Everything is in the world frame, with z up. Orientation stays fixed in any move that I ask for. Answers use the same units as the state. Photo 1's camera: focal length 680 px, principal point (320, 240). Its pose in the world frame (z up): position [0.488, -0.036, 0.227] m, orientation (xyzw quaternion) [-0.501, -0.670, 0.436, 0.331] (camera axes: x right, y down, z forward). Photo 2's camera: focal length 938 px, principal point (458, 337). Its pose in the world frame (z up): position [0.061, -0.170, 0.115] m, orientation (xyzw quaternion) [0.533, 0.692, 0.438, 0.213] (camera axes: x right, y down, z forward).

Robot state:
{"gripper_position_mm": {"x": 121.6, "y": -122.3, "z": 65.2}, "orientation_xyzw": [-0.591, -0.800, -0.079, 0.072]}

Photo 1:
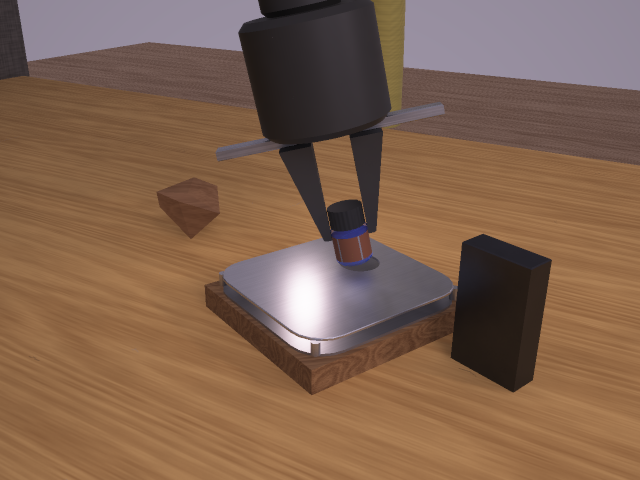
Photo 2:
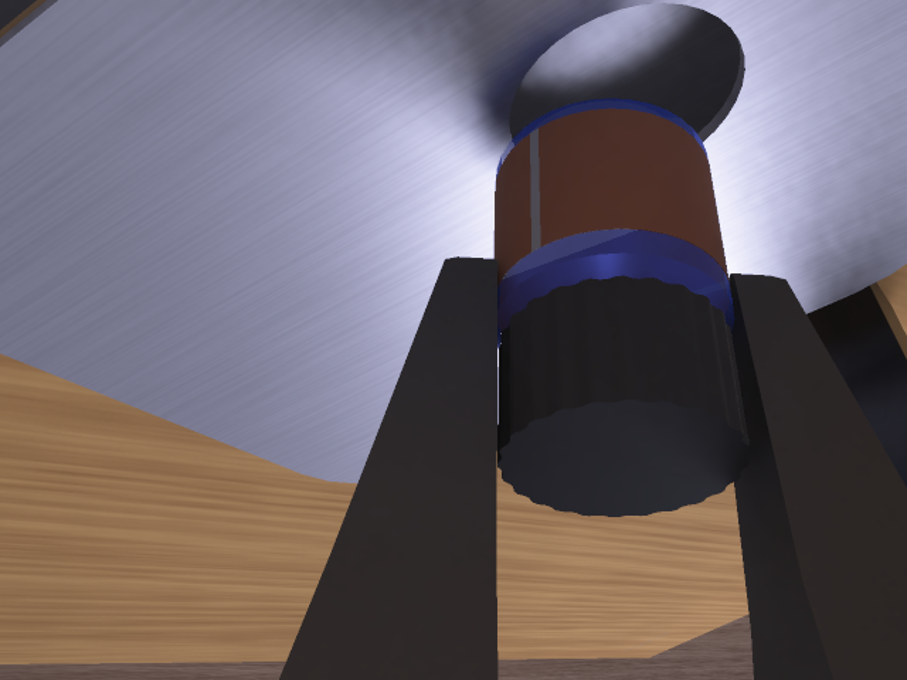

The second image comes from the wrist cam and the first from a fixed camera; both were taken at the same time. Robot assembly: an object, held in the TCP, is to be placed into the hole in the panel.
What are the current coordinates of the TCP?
{"x": 121.6, "y": -122.3, "z": 65.2}
